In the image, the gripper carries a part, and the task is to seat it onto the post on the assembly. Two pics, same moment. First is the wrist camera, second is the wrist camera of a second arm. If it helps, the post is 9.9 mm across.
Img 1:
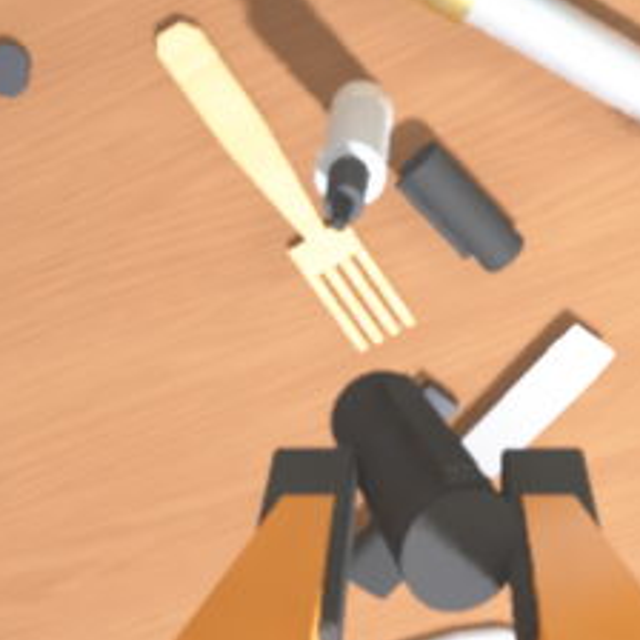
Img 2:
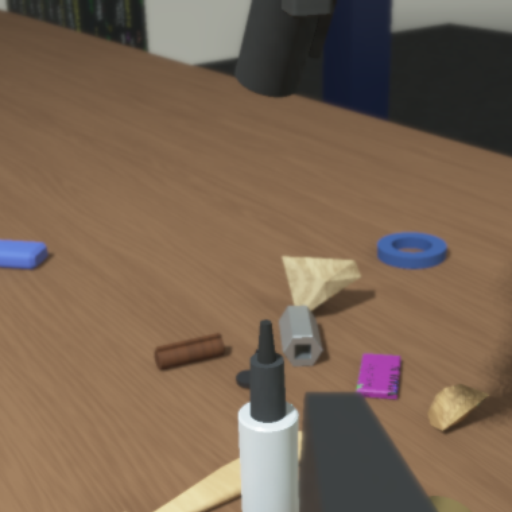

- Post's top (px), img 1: (339, 226)
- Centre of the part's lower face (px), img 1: (376, 416)
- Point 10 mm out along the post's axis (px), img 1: (334, 248)
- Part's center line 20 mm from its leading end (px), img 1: (416, 478)
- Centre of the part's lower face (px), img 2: (266, 81)
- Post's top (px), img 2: (265, 322)
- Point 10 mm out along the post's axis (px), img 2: (264, 286)
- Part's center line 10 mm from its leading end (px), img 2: (278, 37)
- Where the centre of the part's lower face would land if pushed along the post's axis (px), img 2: (272, 341)
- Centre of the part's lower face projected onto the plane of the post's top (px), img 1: (391, 228)
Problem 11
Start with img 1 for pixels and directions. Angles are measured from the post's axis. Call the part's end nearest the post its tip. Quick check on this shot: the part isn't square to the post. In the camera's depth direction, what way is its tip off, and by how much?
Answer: Away from the camera, 15°
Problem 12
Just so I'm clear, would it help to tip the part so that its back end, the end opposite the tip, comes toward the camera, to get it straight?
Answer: No
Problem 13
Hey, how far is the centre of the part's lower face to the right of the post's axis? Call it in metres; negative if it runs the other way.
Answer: +0.0107
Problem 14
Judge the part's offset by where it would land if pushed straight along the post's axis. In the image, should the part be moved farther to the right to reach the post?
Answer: No
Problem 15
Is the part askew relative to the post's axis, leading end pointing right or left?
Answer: Left
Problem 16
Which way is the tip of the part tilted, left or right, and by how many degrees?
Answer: Left, 15 degrees
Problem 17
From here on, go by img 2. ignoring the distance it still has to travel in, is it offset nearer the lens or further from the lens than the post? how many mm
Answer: nearer the lens, 10.6 mm
